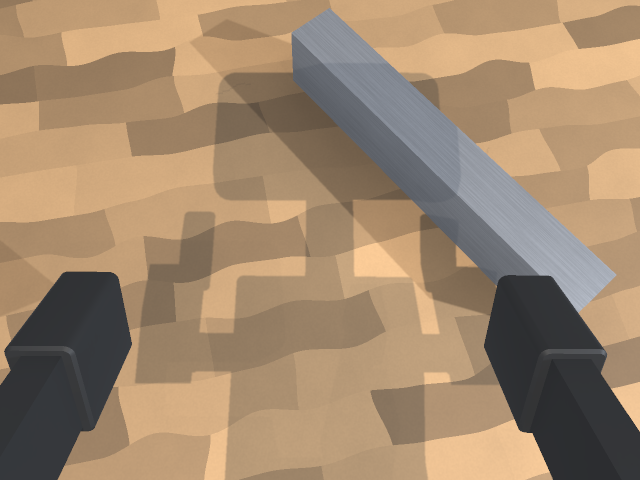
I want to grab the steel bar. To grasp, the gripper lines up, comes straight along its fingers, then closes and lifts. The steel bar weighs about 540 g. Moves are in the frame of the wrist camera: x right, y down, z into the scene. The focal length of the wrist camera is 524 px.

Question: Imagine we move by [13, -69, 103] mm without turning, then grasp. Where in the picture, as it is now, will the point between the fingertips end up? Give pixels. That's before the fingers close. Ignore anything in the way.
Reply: [348, 97]

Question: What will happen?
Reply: A finger hits the steel bar on the way in.
